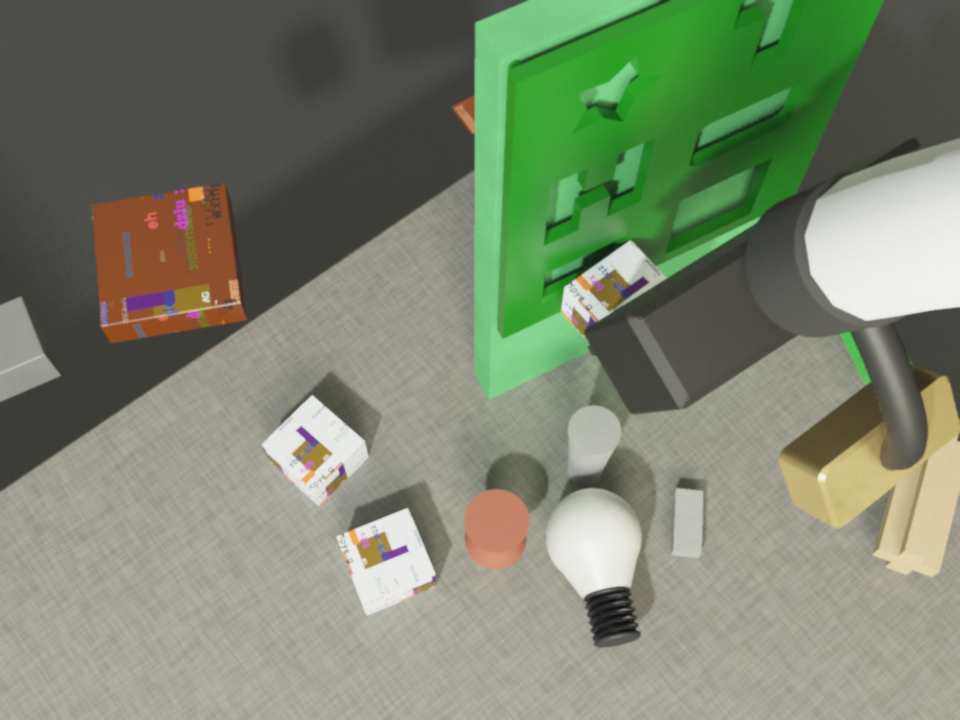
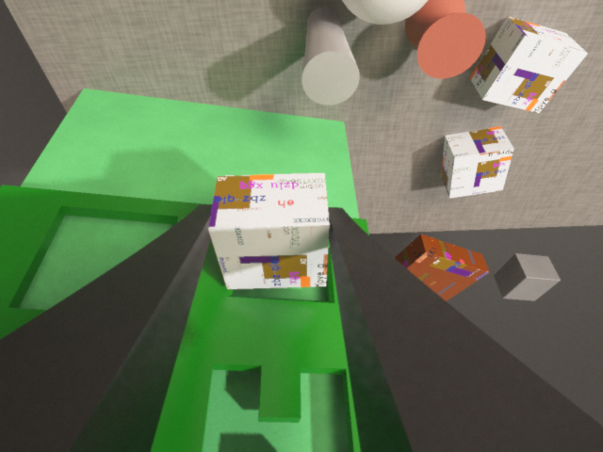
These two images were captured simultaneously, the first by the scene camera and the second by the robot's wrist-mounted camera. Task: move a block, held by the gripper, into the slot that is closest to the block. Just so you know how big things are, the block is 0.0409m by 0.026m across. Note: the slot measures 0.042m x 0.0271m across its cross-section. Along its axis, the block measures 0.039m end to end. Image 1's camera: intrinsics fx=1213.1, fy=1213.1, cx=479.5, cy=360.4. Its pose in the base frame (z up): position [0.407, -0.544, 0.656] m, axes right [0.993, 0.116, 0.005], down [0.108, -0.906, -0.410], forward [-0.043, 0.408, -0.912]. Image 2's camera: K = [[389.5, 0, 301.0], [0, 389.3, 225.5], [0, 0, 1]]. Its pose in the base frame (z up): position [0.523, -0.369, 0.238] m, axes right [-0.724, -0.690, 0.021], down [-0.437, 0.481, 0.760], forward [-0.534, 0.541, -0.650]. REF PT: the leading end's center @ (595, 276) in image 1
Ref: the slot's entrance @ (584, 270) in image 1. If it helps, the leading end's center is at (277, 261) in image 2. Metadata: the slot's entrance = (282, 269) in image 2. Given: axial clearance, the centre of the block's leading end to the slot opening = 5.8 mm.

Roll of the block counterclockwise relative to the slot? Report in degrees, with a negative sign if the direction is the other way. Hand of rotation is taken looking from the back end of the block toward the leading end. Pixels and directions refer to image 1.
0.0
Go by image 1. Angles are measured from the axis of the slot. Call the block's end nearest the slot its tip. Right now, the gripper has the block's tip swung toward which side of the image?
Left
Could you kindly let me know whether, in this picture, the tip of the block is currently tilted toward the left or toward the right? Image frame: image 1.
The tip is tilted toward the left.
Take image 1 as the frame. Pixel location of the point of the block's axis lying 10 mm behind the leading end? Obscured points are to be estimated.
(609, 291)
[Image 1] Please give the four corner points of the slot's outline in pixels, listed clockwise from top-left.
(547, 274), (624, 238), (618, 265), (544, 300)
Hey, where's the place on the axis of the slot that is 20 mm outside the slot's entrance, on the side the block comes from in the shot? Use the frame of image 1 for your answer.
(605, 302)
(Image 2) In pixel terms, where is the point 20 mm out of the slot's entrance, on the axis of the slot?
(288, 242)
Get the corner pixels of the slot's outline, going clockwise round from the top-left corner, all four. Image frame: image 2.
(237, 241), (326, 249), (330, 298), (232, 292)
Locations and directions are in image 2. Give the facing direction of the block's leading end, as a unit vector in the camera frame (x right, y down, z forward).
[0.02, 0.65, 0.76]
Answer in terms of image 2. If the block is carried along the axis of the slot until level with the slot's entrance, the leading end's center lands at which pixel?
(275, 269)
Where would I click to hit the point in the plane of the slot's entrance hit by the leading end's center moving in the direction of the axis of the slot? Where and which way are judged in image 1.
(589, 267)
